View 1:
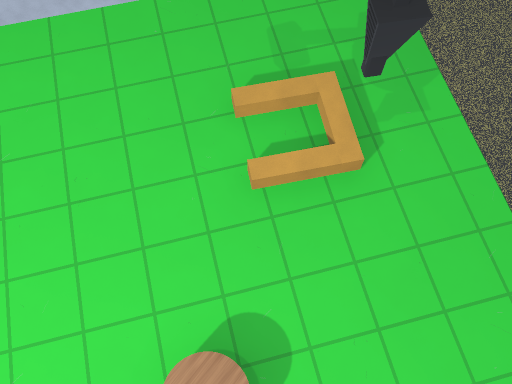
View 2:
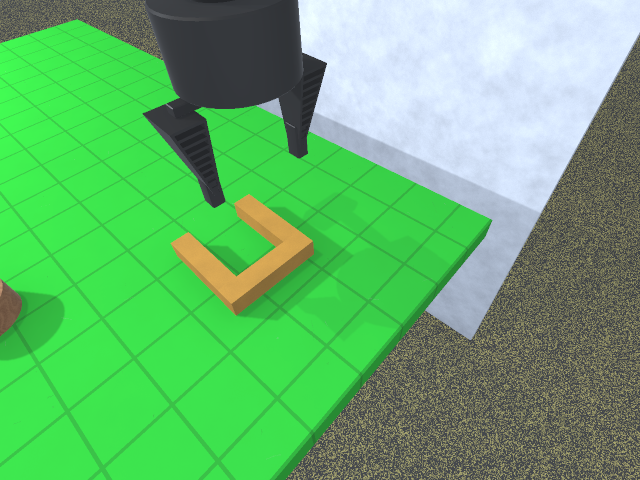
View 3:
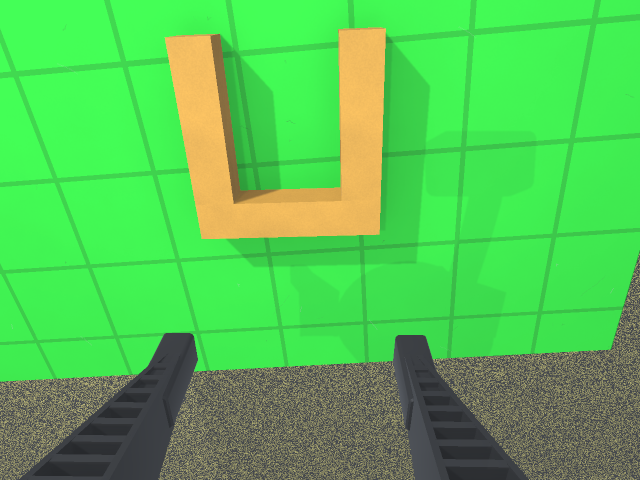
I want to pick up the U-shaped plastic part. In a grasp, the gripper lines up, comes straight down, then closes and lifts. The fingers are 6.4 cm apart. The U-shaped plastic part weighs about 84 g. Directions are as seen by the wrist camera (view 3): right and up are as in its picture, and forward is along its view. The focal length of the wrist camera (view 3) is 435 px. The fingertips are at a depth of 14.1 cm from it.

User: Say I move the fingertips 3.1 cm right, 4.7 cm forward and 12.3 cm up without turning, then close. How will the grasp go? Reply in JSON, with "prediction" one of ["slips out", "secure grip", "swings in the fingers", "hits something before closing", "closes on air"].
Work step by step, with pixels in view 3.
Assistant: Open fingertips: [298, 36] and [446, 35]
Their height above the table: 1.5 cm
Way in: clear.
The fingers overlap it by 0.4 cm from their tips.
Width at the pads: 1.9 cm
Once gripped, the pads press on it head-on.
Weight: about 84 g
Center of mass: [286, 157], 6.5 cm horizontally from the middle of where it's gripped
The pads can hold that.
Answer: {"prediction": "secure grip"}
